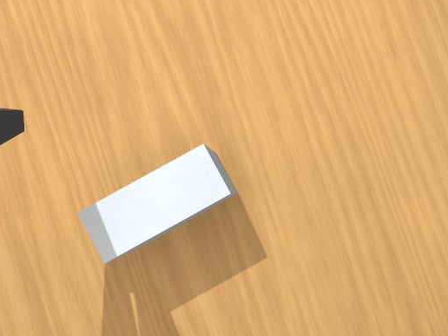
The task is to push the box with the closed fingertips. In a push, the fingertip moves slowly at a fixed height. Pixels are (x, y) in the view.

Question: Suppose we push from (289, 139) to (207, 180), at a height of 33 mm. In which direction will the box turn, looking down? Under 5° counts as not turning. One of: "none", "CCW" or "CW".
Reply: none
